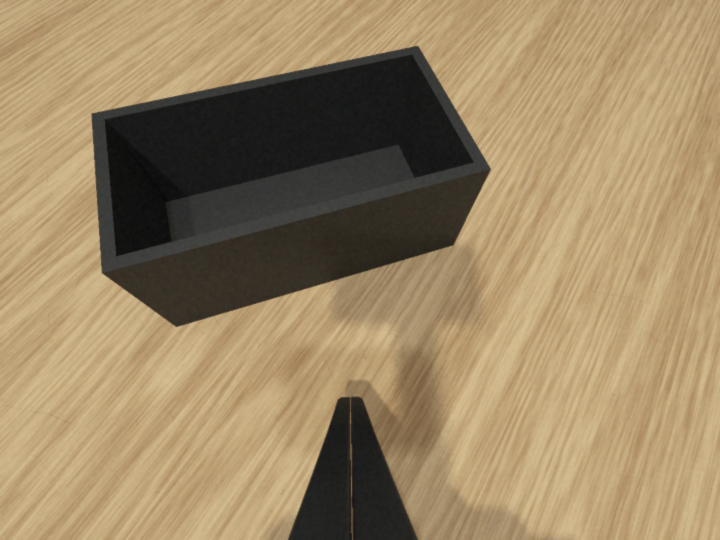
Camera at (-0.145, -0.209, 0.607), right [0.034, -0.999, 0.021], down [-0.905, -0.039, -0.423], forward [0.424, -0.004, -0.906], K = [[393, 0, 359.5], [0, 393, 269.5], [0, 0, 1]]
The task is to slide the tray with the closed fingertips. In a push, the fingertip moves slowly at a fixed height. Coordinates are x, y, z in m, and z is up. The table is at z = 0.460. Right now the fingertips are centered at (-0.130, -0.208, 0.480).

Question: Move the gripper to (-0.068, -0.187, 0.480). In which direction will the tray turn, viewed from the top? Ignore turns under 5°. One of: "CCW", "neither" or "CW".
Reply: neither
